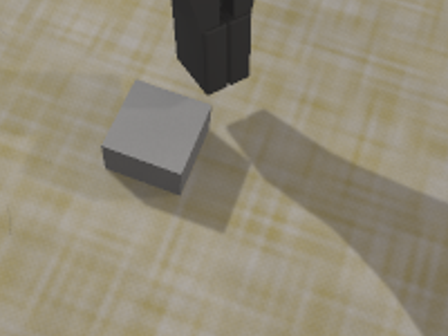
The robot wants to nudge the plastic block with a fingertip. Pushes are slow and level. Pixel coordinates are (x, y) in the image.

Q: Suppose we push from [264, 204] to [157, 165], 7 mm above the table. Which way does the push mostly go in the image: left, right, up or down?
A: left

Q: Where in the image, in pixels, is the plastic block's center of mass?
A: [157, 137]

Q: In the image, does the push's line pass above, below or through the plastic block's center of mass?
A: Below it

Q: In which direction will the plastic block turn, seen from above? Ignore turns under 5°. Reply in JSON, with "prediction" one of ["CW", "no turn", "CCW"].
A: {"prediction": "CW"}
